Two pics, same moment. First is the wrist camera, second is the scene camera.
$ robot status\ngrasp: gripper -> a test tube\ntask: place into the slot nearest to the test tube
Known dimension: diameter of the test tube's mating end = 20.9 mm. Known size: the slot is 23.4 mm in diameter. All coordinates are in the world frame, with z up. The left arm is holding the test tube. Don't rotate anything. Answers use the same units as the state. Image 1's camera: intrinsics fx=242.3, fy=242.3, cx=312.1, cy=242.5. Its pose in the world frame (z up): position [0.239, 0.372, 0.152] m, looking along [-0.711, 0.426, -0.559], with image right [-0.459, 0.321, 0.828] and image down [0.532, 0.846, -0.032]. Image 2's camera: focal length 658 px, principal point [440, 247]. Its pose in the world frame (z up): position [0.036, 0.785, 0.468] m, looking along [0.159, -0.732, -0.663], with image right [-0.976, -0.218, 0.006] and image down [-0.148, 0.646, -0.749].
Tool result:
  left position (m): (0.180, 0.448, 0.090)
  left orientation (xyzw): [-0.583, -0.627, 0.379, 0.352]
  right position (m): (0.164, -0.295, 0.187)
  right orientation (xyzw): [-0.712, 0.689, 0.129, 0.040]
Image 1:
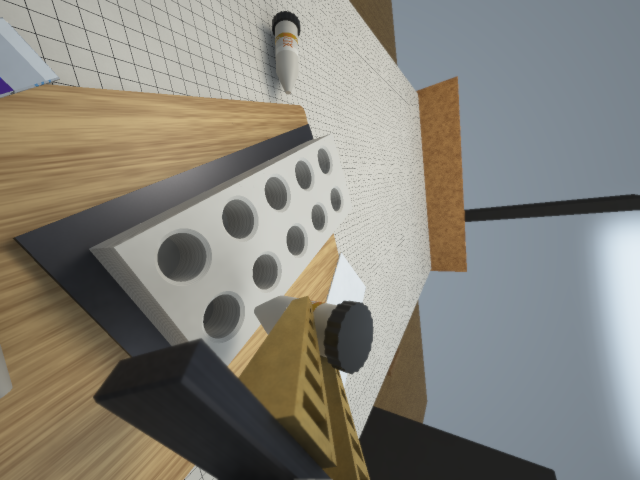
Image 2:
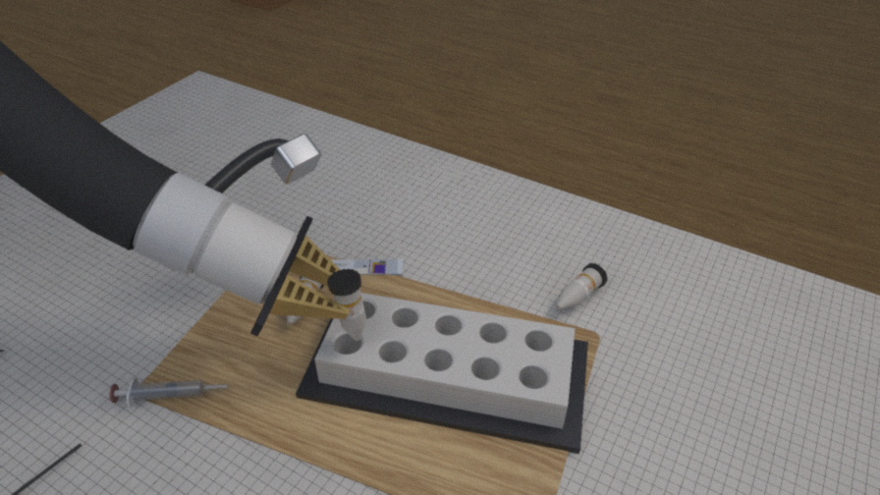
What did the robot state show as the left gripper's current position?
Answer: (0.180, 0.448, 0.090)

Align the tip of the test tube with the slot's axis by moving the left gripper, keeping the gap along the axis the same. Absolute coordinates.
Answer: (0.191, 0.443, 0.090)
